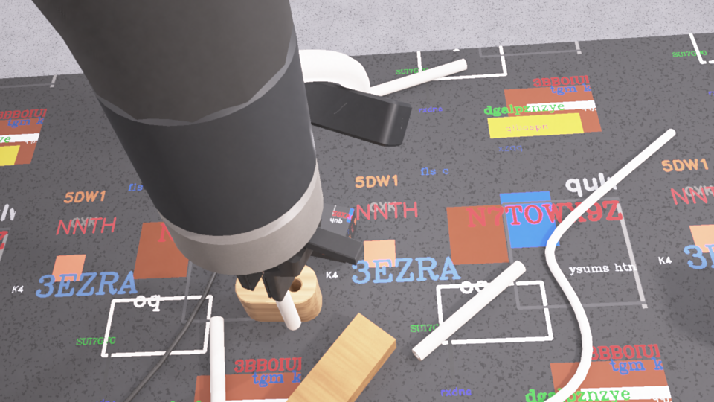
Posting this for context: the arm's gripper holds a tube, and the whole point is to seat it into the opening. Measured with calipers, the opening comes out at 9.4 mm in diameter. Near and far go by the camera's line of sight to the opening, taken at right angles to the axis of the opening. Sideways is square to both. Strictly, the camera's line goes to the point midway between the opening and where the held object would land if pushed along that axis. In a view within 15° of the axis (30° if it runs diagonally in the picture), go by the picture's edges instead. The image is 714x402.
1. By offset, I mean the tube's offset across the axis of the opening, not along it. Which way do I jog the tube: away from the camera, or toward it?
away
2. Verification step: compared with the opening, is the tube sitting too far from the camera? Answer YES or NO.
NO
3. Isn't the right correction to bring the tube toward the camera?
No
